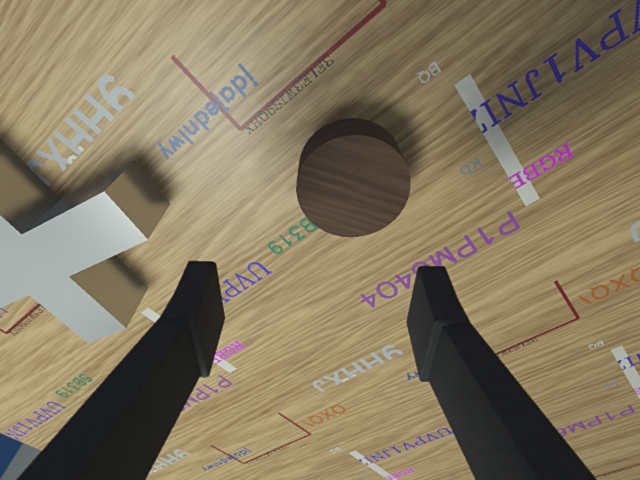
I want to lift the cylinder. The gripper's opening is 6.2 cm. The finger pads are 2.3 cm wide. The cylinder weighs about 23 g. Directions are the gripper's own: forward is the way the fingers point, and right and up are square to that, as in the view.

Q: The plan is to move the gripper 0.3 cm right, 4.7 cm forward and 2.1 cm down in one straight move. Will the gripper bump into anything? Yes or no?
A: No
